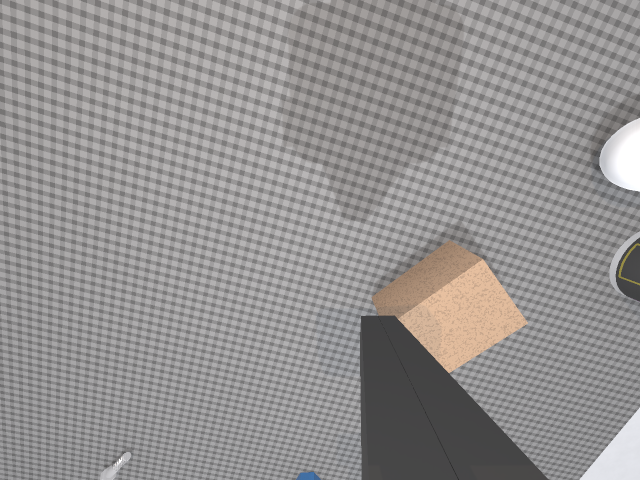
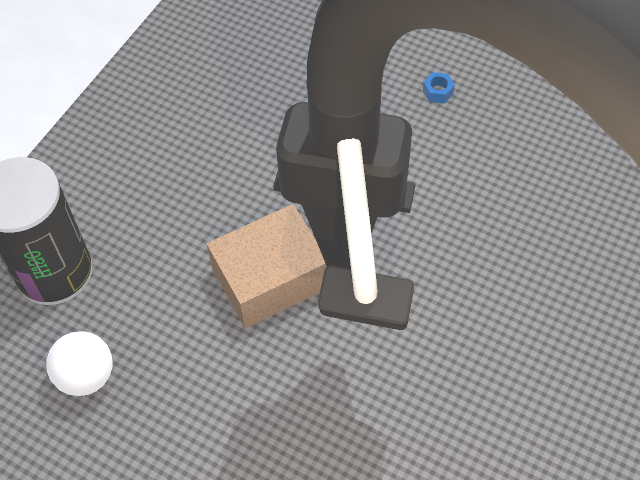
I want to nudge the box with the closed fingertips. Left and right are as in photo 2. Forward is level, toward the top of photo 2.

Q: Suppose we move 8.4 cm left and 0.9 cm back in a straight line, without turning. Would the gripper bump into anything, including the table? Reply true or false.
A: false
